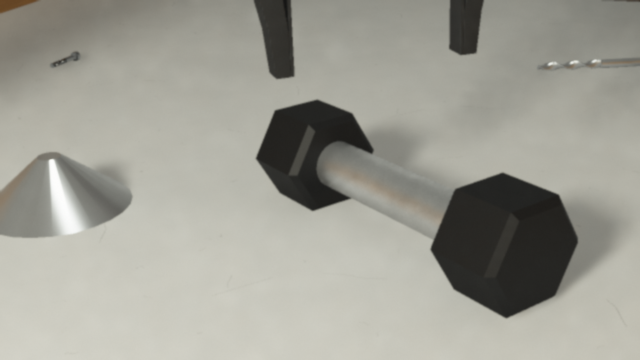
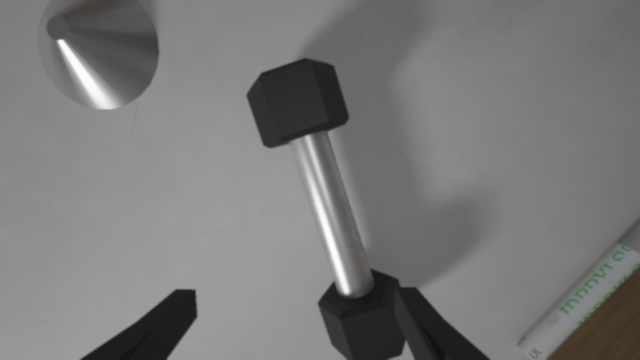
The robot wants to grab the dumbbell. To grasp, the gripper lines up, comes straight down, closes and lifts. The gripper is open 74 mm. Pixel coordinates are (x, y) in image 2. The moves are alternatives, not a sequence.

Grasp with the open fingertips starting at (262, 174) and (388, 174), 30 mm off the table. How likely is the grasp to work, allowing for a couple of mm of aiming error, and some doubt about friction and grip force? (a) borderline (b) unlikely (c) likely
b

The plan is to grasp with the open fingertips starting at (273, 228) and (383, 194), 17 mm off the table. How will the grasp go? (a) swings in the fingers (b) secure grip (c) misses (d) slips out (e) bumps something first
b

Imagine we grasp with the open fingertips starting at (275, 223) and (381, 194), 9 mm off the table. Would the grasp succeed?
Yes
